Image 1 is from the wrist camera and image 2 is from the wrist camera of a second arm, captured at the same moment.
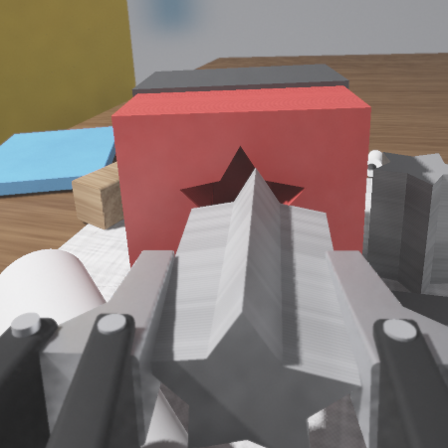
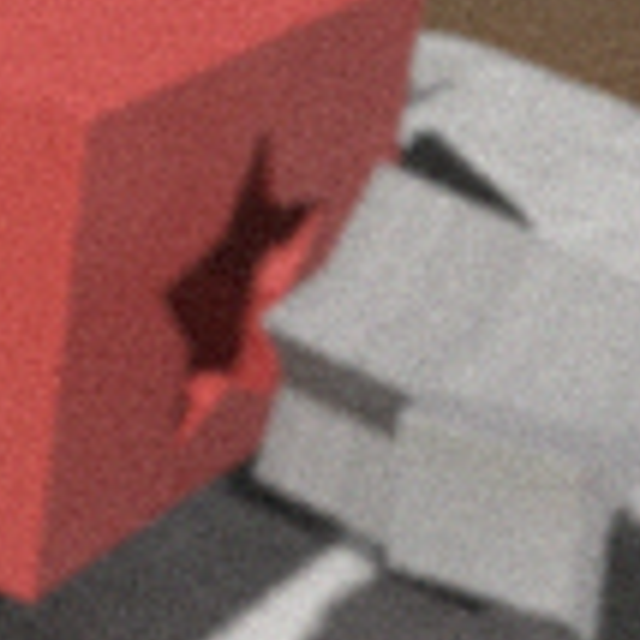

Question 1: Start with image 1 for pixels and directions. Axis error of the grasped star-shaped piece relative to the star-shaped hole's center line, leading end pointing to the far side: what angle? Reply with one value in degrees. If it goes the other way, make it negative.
-4
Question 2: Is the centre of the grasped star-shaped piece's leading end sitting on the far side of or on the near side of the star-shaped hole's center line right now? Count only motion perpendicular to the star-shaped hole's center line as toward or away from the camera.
Far side
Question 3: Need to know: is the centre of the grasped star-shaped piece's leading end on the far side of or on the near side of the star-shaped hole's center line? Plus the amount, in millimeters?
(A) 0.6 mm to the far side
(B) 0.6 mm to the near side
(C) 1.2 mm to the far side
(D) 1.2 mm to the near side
C
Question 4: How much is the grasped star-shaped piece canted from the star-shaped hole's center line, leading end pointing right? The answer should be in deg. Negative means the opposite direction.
5
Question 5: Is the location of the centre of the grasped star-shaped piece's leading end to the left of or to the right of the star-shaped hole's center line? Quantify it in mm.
4.2 mm right
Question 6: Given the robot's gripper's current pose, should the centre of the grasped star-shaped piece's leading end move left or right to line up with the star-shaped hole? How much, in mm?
4.2 mm left
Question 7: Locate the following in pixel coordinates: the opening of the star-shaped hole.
(242, 207)
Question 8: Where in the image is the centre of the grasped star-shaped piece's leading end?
(257, 228)
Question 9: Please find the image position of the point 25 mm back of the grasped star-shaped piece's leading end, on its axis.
(252, 291)
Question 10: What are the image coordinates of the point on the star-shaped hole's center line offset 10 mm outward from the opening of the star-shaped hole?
(242, 223)
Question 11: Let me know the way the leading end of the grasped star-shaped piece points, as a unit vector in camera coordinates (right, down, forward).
[0.17, -0.36, 0.92]
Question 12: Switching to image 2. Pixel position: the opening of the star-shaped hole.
(239, 294)
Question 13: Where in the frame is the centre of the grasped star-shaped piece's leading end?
(341, 323)
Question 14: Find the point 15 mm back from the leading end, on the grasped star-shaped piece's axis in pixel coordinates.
(453, 376)
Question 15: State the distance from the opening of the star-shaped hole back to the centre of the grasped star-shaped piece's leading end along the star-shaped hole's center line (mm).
11.2
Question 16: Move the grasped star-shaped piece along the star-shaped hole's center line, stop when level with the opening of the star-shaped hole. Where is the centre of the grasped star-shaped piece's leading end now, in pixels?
(256, 293)
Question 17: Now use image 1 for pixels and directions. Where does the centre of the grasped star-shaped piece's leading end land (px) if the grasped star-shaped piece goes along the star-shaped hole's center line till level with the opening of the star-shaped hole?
(255, 210)
